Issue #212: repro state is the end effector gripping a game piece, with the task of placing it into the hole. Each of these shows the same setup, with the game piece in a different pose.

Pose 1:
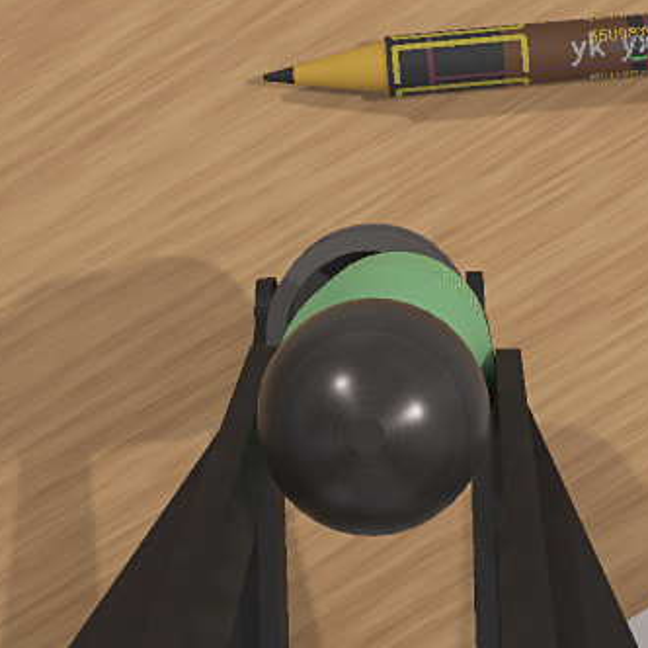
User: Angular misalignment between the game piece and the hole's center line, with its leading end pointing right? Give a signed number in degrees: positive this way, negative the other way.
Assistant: 1
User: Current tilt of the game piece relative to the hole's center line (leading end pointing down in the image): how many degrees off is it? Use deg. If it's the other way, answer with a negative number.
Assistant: -2
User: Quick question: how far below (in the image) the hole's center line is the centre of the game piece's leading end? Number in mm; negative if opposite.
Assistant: 0

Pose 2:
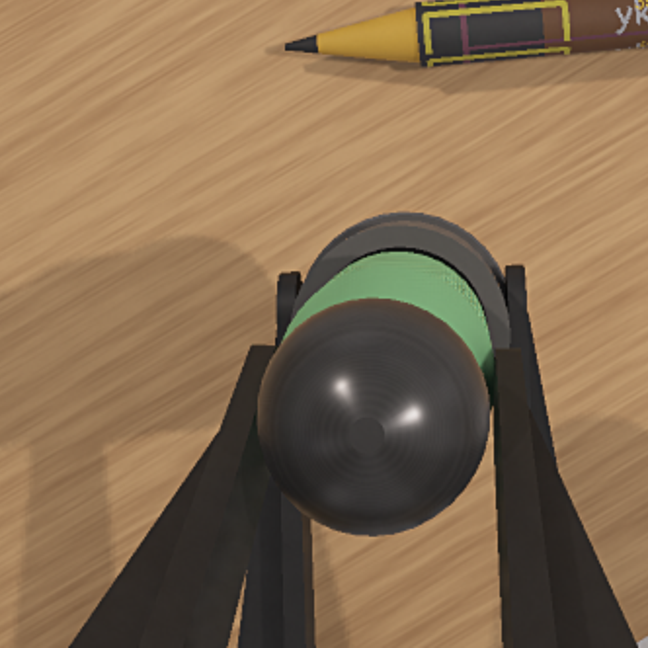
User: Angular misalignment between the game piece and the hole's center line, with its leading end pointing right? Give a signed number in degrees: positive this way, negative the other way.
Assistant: 0
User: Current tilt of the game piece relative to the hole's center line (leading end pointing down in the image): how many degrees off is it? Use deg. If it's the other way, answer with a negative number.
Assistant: 0
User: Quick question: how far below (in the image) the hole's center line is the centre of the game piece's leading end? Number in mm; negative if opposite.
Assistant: 0

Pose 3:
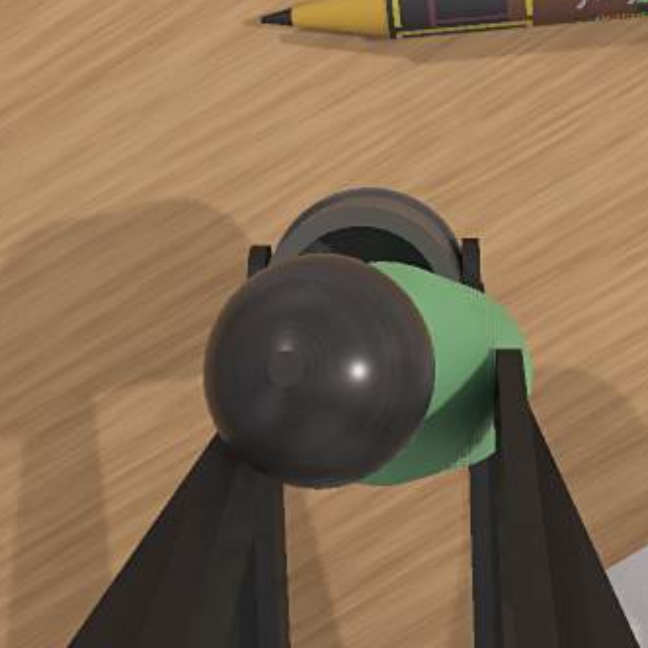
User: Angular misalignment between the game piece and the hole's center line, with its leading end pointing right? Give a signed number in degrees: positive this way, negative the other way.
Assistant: 11
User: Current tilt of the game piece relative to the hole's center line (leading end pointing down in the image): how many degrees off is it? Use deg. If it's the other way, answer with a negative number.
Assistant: 11
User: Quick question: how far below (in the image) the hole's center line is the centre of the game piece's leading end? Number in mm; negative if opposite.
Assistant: 6

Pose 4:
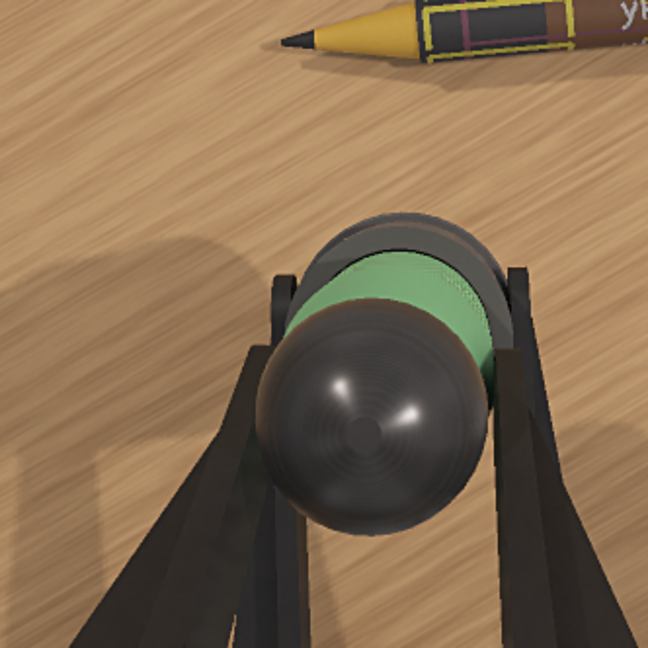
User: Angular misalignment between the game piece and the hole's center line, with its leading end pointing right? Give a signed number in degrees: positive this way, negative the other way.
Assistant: 0
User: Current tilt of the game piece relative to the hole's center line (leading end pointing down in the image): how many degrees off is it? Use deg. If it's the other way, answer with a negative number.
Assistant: 0
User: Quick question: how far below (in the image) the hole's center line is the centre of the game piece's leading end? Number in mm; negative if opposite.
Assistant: 0

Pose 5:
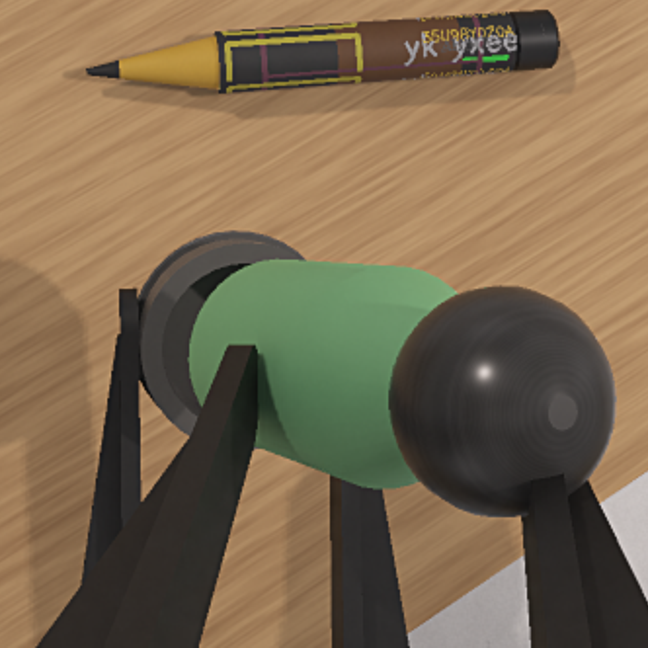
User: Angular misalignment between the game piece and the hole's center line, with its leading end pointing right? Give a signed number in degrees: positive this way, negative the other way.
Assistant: -15
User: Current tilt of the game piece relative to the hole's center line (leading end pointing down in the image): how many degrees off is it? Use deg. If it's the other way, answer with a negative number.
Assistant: 1
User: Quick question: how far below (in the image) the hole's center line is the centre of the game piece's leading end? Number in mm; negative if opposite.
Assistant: -2

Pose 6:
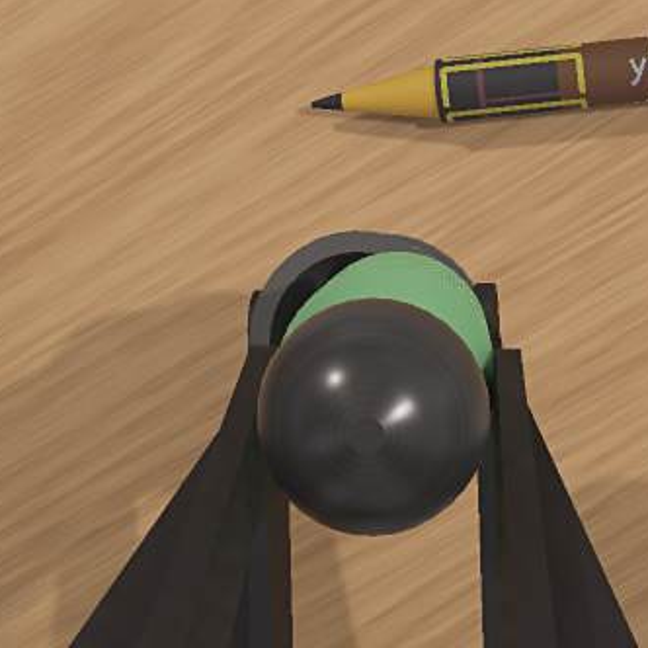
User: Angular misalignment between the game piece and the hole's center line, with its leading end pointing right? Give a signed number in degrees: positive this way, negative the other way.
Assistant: -7
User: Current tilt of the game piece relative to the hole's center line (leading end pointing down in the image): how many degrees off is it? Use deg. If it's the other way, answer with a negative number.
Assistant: -7
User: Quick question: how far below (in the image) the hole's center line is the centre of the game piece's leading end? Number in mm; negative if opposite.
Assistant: 1

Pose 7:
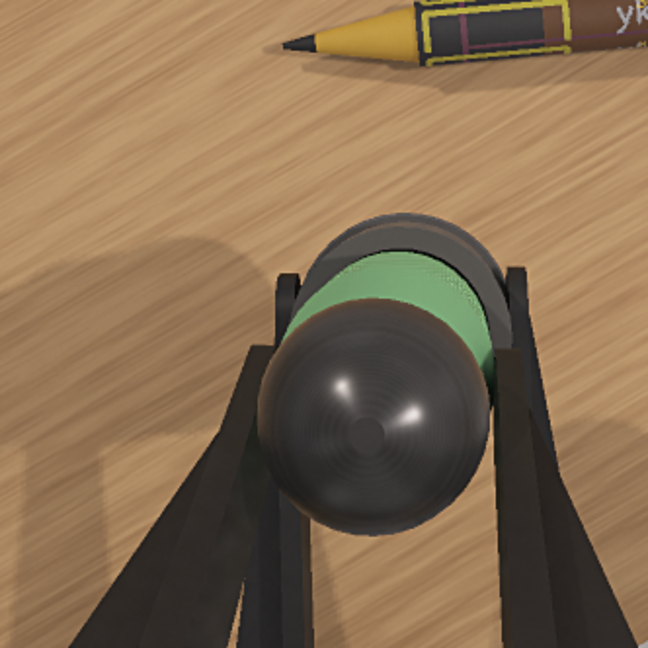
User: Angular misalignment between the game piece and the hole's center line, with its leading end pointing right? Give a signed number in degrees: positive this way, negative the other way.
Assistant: 0
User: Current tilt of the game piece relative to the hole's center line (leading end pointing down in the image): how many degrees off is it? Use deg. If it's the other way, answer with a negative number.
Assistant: 0
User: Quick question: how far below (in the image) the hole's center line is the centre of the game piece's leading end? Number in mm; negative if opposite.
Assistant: 0

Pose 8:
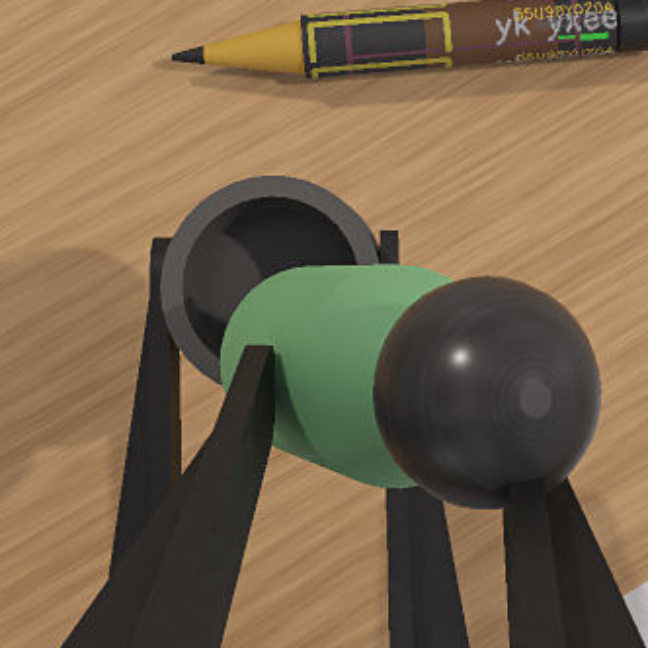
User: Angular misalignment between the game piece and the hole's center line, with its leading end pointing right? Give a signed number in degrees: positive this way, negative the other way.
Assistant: -19
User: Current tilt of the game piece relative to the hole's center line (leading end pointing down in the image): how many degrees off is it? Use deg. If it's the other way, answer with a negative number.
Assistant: -2
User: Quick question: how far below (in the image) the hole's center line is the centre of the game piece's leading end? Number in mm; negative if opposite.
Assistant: 11
